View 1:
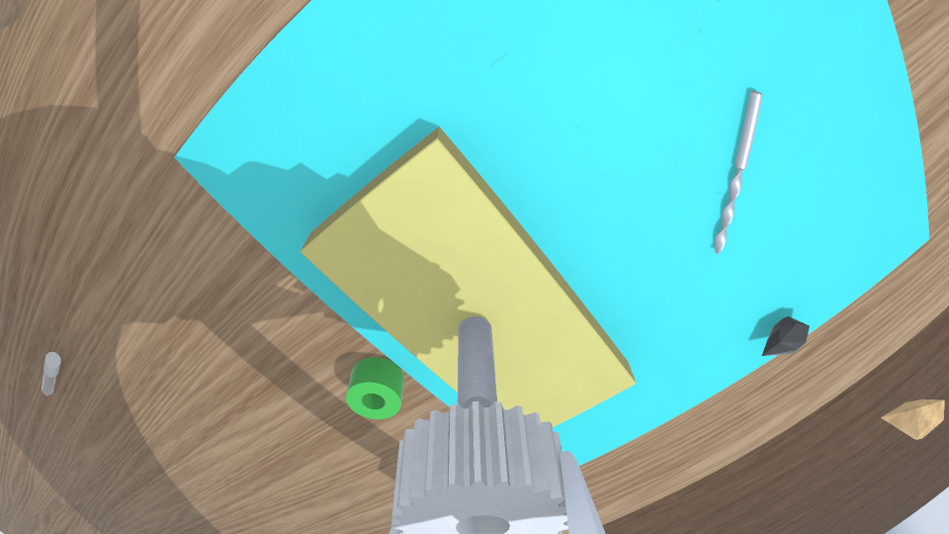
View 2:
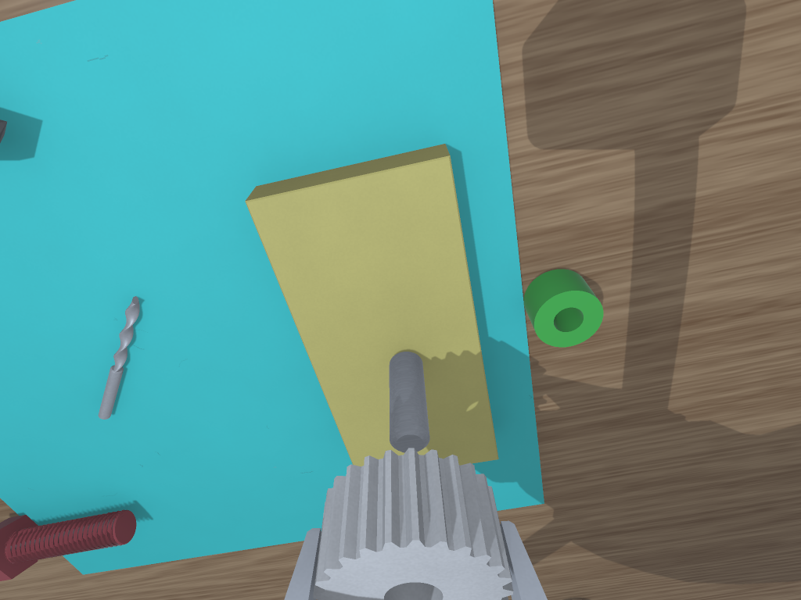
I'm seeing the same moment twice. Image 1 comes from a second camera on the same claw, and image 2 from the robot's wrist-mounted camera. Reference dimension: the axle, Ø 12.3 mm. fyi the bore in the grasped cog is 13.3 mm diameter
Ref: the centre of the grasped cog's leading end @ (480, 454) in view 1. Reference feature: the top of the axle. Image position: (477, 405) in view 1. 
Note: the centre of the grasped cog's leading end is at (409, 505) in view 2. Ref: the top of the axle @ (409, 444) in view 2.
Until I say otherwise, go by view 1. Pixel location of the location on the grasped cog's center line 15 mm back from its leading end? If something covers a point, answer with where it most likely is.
(481, 500)
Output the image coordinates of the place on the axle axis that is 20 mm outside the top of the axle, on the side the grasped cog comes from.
(479, 458)
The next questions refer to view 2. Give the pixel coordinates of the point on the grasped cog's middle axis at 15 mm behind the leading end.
(412, 561)
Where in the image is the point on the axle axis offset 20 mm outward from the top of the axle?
(412, 503)
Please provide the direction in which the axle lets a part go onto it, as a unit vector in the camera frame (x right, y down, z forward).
[-0.02, -0.53, 0.85]
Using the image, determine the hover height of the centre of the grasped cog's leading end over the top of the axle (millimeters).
19.7 mm
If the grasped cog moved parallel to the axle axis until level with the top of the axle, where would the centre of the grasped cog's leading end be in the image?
(407, 447)
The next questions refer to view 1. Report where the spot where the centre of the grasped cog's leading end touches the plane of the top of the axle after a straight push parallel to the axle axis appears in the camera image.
(478, 402)
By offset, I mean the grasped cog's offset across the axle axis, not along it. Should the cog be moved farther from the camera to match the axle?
Yes
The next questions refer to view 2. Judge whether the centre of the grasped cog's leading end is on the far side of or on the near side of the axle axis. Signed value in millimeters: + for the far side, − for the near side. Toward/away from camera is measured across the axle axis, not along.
1.2
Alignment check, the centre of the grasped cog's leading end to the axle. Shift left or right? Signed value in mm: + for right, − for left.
0.9
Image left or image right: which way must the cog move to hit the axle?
Image right
